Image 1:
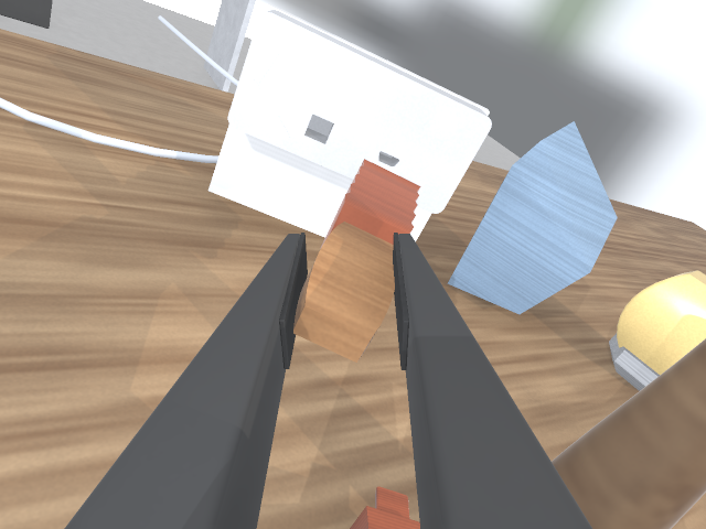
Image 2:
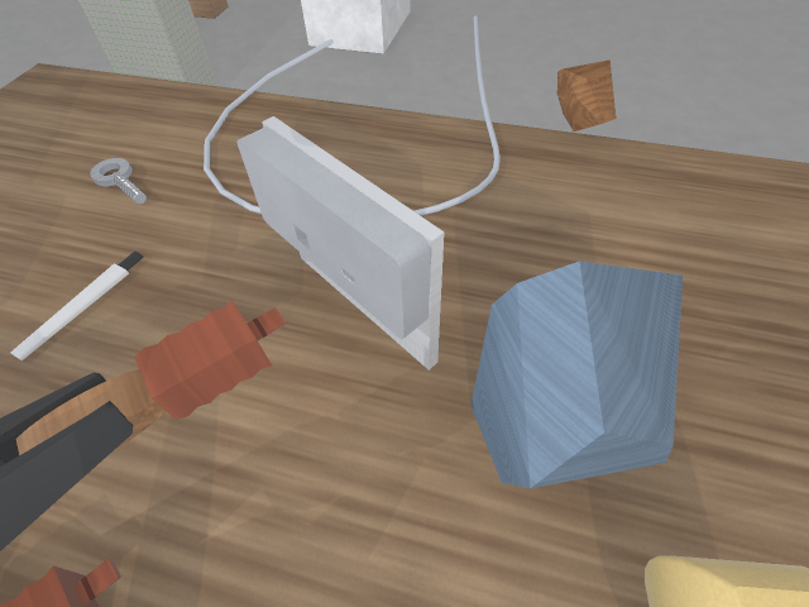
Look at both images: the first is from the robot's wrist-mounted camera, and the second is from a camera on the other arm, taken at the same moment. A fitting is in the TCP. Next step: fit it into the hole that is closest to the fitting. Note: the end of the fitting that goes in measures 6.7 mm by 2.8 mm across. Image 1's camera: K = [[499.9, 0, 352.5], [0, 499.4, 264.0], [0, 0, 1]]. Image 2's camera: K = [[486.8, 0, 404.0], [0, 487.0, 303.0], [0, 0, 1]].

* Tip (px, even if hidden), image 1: x=384, y=184
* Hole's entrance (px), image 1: x=387, y=159
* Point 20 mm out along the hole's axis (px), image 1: x=390, y=181
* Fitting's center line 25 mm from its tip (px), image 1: x=372, y=219
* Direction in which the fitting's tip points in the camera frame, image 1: [0.17, -0.48, 0.86]
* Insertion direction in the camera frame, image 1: [0.02, -0.50, 0.87]
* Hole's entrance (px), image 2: x=348, y=275
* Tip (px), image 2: x=281, y=316
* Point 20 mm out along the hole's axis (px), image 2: x=295, y=312
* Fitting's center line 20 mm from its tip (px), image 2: x=218, y=352
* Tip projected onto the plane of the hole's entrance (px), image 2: x=344, y=273
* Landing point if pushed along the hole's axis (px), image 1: x=382, y=158

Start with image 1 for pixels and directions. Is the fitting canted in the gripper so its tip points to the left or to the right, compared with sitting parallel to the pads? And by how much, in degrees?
9° right

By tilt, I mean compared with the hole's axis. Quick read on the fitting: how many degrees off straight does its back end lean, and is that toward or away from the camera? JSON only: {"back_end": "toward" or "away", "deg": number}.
{"back_end": "toward", "deg": 2}

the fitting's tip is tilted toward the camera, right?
no

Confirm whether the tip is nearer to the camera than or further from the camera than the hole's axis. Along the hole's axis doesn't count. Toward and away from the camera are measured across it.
Nearer

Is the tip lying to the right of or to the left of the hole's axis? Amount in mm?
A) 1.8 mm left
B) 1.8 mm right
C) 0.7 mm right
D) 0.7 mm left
A

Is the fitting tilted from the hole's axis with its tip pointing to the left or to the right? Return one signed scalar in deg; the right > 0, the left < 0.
9

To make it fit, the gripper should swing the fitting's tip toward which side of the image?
Left

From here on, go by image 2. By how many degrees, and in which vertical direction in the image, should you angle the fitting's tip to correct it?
5° up

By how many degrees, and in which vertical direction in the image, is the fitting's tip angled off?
5° down
